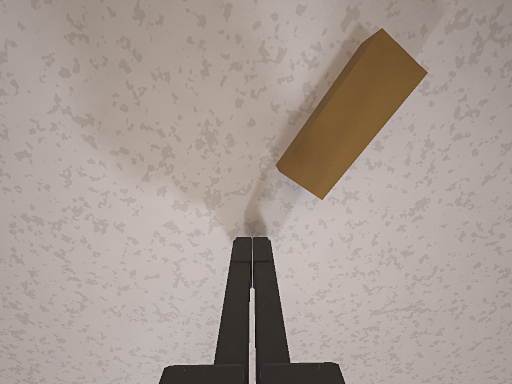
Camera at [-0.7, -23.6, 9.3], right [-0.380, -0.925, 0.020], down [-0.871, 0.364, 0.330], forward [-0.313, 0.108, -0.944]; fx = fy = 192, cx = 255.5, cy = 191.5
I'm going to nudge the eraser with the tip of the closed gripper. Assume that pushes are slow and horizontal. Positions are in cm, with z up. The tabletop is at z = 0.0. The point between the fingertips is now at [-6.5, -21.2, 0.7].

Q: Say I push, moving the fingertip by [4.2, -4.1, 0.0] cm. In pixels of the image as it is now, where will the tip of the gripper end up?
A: [300, 144]

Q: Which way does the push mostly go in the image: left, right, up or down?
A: up

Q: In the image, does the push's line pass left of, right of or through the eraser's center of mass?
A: Left of it

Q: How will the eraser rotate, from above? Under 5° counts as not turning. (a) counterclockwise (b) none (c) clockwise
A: c
